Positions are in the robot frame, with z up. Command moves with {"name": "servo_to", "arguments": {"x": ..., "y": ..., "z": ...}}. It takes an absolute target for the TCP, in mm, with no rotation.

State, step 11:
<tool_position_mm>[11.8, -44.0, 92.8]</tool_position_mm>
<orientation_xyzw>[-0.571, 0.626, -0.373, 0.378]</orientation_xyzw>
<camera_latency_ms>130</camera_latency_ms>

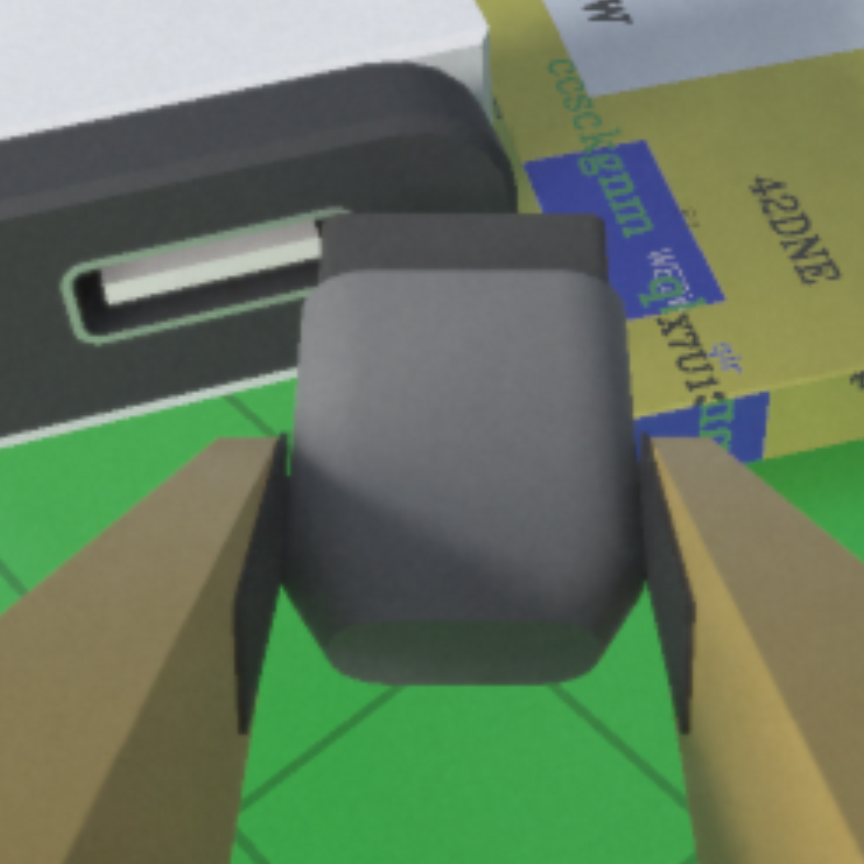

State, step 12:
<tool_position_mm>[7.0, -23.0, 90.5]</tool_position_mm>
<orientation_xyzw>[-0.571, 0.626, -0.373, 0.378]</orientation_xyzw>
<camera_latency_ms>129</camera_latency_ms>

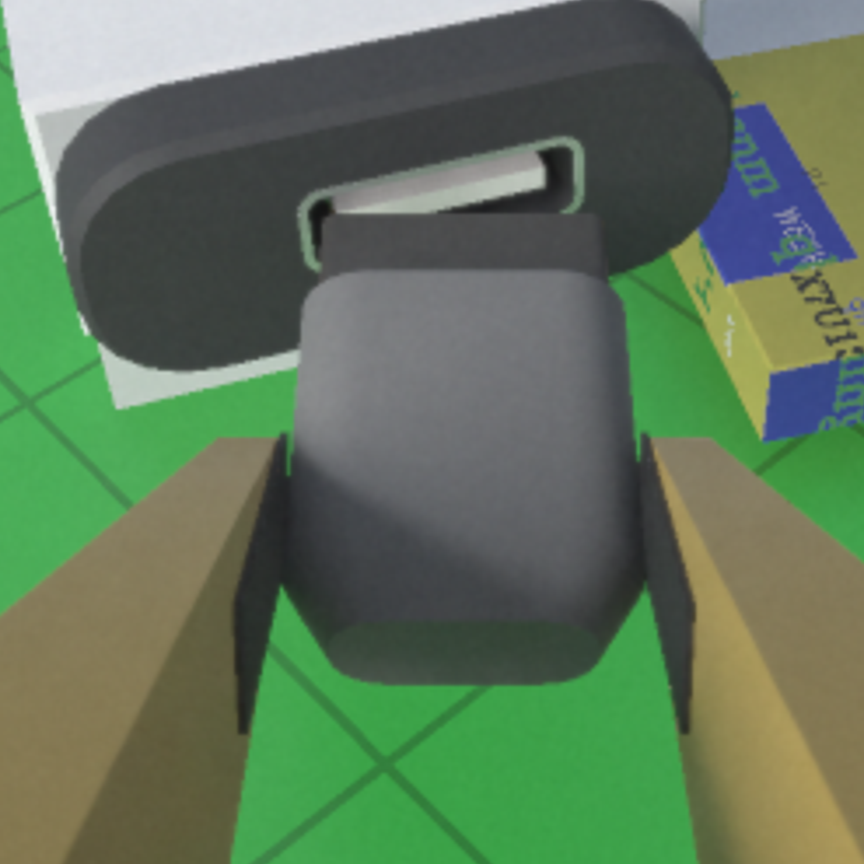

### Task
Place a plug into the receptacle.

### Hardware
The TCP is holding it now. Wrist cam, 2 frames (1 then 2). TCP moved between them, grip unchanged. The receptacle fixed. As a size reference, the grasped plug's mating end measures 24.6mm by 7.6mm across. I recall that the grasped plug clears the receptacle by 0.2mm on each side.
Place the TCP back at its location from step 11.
{"name": "servo_to", "arguments": {"x": 11.8, "y": -44.0, "z": 92.8}}

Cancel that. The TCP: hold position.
{"name": "servo_to", "arguments": {"x": 7.0, "y": -23.0, "z": 90.5}}
